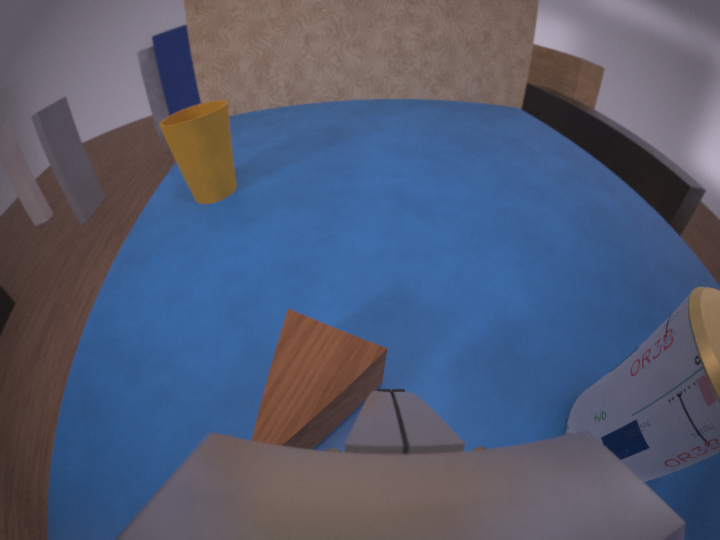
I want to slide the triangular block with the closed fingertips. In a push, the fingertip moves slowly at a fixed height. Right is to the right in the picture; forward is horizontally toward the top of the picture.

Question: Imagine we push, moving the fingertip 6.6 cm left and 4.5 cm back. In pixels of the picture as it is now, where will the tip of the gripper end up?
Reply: (230, 492)

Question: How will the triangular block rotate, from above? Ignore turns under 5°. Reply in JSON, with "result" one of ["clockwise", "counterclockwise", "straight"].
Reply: {"result": "straight"}

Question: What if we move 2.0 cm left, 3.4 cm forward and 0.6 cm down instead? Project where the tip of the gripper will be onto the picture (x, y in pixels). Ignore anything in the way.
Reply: (346, 343)

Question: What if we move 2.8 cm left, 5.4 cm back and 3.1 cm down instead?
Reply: (329, 521)

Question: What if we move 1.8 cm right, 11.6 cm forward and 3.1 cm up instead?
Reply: (410, 192)

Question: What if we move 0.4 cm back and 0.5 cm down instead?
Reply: (389, 413)

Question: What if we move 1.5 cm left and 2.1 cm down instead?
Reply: (356, 415)

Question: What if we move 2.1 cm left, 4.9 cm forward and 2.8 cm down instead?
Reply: (346, 339)
